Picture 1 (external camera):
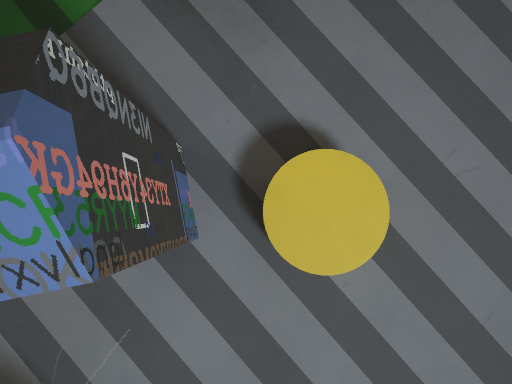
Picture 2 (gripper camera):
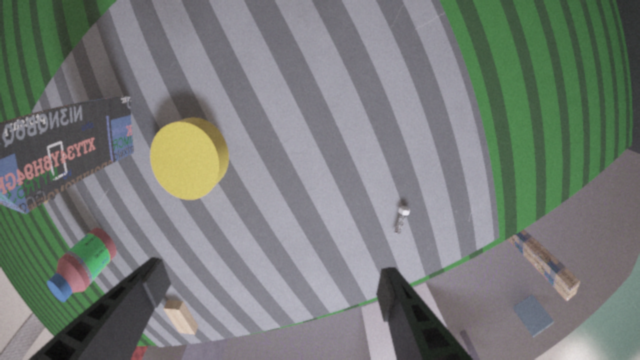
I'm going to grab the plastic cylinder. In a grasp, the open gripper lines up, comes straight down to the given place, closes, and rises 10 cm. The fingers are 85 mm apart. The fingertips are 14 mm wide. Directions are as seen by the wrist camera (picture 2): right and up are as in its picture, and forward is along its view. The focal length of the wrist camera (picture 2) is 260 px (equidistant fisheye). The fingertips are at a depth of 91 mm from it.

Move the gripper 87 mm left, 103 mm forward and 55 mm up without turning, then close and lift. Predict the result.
It's held firmly, and lifts cleanly.

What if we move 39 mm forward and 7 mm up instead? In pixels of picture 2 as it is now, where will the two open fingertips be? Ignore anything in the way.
[203, 237] and [362, 241]

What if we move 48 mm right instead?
[280, 282] and [483, 269]

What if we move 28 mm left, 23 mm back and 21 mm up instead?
[77, 223] and [296, 242]

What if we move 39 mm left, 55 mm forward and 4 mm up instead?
[163, 231] and [291, 239]
